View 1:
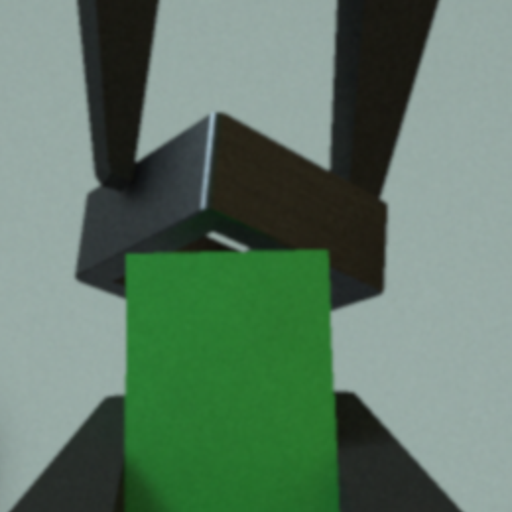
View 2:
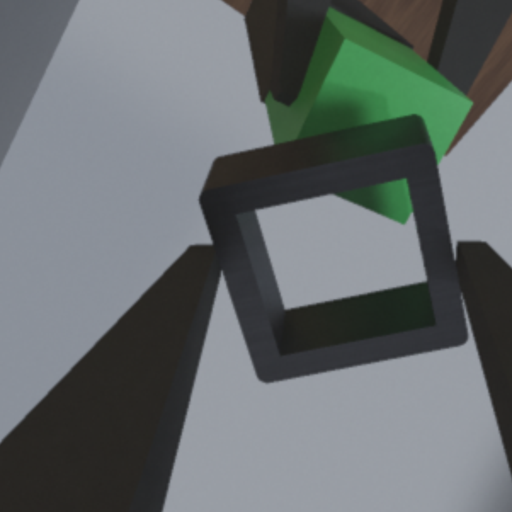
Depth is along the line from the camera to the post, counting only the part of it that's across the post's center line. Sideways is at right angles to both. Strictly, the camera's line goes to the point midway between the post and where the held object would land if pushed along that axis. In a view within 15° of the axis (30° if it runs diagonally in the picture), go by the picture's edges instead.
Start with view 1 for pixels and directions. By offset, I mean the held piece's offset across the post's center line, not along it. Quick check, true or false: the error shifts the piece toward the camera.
False
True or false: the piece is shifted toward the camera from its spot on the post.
False
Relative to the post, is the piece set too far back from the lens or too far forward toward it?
Too far back from the lens, 15 mm.
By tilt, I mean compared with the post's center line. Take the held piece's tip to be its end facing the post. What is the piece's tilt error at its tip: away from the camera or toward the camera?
The tip is off by 5° toward the camera.
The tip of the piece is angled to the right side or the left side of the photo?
It is angled to the left side.
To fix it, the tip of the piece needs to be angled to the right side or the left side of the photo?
It needs to be angled to the right side.
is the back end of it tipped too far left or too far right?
right
